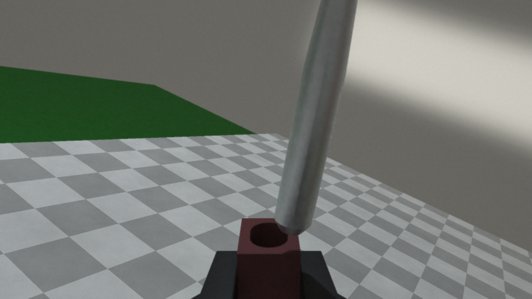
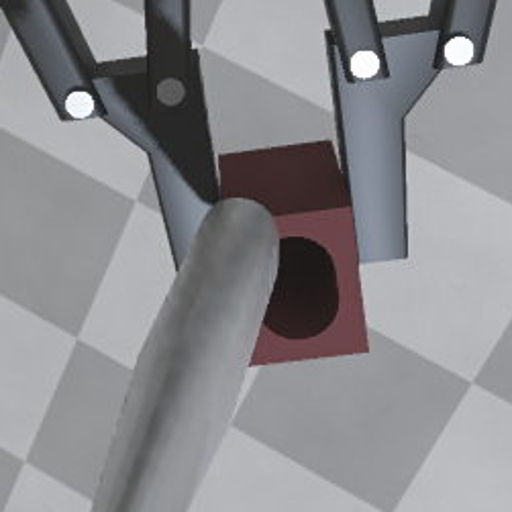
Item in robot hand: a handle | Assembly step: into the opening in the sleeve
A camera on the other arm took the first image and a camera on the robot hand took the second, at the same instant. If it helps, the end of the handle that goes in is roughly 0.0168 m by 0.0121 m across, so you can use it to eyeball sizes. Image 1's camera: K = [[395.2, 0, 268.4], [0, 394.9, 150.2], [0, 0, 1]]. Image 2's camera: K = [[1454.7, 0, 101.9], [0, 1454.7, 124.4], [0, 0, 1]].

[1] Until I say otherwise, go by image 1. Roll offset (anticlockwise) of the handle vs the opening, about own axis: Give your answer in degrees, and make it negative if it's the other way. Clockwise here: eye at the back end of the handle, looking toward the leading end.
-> -8

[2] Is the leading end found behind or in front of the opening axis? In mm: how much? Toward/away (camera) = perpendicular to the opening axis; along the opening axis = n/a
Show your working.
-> Image 1: leading end at (291, 227), opening at (268, 234)
Image 2: leading end at (243, 239), opening at (295, 288)
Let g be the gap along the axis, d the offset away from image 1's camera, and s the offset to the right in image 1
s ≈ 7.6 mm
In image 1 it looks 2.1 mm out along the axis: 0.87 g + 0.48 d - 0.01 s = 2.1
In image 2 it looks -8.8 mm out along the axis: 0.39 g + 0.92 d - 0.05 s = -8.8
Solving: g = 9.9 mm, d = -13.3 mm
=> 13.3 mm in front

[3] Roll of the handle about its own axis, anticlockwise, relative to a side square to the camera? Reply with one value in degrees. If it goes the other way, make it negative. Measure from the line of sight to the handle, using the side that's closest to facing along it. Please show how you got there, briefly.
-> Across its leading end, its midline runs from (280, 225) to (302, 230)
Square to the camera, that would run from (280, 225) to (302, 230)
So it's rolled about 0°
=> 0

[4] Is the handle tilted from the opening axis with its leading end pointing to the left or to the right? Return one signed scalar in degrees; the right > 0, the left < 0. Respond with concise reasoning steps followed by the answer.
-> Leading end at (291, 227)
50 mm back along its center line: (323, 74)
If it were straight, that would be at (293, 71)
The difference has a component of 29.9 px to the right
At about 3.48 px/mm, that's 29.9 / 3.48 = 8.6 mm
Its back end leans asin(8.6 / 50) = 10° that way, so its leading end points to the left
=> -10
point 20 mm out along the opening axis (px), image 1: (268, 183)
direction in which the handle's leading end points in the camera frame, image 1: [-0.17, 0.94, 0.29]
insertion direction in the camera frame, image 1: [0.00, 0.96, 0.29]
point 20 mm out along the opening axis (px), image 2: (303, 339)
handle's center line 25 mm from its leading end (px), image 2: (217, 304)
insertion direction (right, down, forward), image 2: [0.07, -0.28, 0.96]
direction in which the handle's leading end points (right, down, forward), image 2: [0.23, -0.29, 0.93]
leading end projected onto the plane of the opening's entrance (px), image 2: (241, 217)
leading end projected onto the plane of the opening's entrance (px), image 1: (290, 254)

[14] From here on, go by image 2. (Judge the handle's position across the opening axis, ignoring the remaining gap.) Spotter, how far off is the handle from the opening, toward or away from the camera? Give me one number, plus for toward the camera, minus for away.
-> +13.4 mm

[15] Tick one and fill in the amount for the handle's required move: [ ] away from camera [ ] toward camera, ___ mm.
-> Away from camera, 13.4 mm
